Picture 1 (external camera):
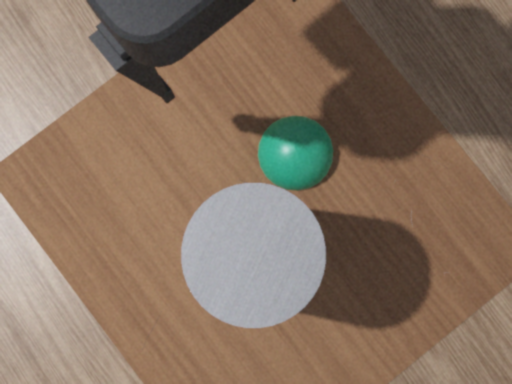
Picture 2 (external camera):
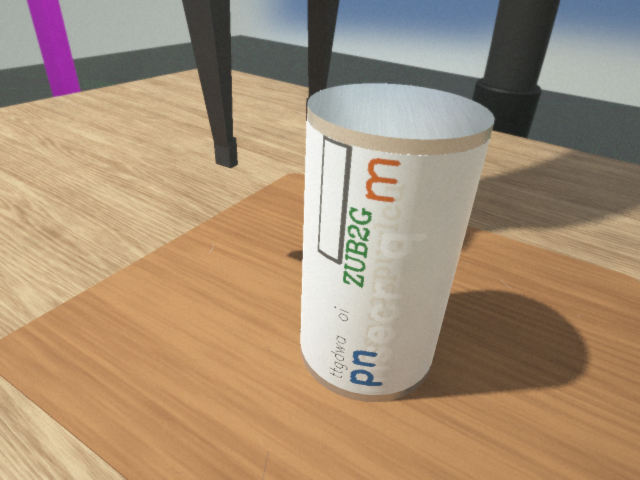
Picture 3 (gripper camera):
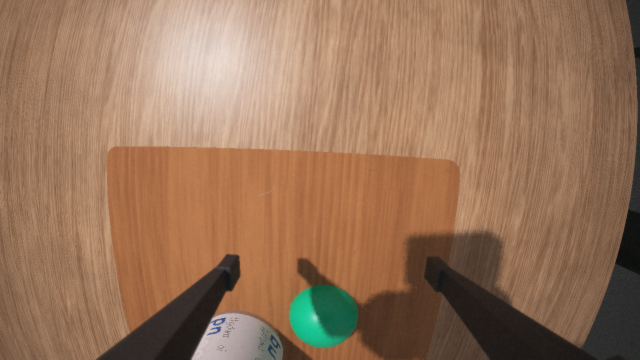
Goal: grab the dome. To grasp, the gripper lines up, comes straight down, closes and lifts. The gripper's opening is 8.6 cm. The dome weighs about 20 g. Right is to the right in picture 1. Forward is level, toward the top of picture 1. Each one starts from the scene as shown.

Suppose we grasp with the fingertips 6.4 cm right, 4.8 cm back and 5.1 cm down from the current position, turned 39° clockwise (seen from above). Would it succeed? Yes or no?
No

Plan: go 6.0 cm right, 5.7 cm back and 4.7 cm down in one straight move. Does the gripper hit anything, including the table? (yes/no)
yes
